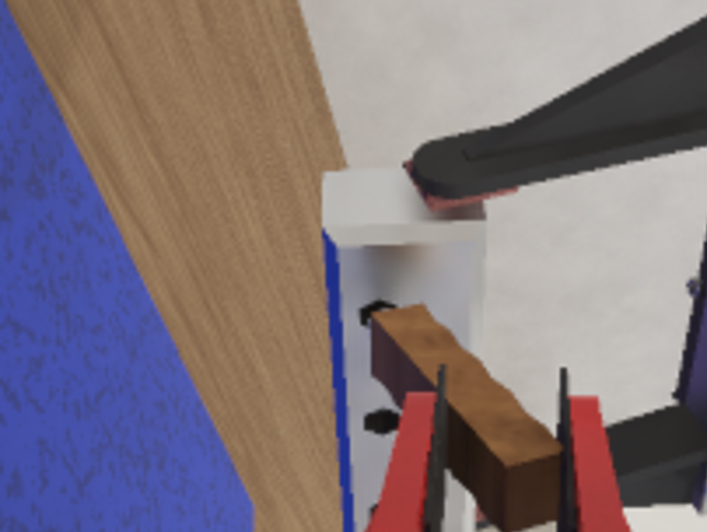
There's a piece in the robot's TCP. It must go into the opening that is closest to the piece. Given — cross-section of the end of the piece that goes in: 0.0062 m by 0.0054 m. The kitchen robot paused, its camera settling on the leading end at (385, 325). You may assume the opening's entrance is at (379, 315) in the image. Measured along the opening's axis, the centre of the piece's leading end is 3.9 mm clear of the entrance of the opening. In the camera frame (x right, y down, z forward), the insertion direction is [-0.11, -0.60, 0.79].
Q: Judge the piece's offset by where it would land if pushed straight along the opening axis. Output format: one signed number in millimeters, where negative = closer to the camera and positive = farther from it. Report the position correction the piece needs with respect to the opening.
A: 1.6
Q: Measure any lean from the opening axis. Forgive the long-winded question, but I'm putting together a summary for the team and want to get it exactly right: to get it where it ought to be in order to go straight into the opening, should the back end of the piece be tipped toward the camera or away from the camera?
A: Away
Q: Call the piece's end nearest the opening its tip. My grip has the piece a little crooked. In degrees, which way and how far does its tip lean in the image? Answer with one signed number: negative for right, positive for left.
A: 20°
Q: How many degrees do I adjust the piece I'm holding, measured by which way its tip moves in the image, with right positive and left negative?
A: 20°
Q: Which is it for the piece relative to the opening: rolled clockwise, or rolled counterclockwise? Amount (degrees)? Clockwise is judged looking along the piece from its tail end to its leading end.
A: Can't tell exactly from this view: somewhere between 12 degrees clockwise and 15 degrees counterclockwise. A closer look or another angle would help.
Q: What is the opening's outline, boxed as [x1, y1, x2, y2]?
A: [359, 299, 399, 331]
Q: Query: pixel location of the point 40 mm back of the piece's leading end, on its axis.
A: (507, 463)
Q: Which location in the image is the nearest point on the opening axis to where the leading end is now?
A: (380, 333)
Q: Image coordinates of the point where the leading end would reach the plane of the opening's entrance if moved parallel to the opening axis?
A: (384, 307)
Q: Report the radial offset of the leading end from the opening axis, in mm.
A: 1.8 mm
